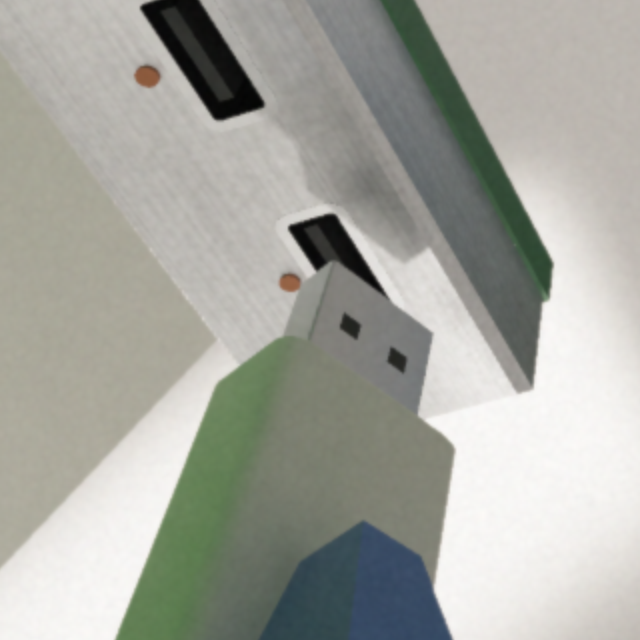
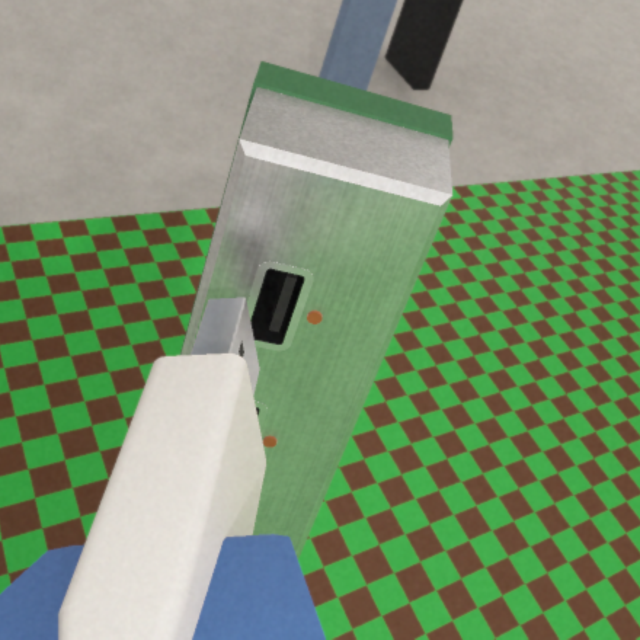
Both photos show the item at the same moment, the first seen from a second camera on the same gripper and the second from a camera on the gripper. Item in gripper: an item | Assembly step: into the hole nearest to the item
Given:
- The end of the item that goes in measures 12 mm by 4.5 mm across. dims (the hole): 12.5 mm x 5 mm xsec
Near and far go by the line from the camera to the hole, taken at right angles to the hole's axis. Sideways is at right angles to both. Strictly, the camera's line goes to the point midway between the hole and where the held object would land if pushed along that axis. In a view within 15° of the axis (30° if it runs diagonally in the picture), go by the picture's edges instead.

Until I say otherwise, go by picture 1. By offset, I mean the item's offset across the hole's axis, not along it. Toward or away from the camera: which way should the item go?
Away from the camera
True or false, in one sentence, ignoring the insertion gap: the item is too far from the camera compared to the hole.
False, it is not too far from the camera.
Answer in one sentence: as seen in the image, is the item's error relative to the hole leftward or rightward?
Its error is rightward.
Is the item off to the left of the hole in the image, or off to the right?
It's off to the right.
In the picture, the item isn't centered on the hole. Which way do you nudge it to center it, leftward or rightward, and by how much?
Leftward, 3.4 mm
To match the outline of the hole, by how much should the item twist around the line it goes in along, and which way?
Clockwise, 21°.
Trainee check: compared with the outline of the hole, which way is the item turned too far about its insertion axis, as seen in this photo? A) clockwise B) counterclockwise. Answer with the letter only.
B
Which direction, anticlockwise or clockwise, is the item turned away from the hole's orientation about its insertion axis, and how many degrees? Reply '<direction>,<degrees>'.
anticlockwise,21
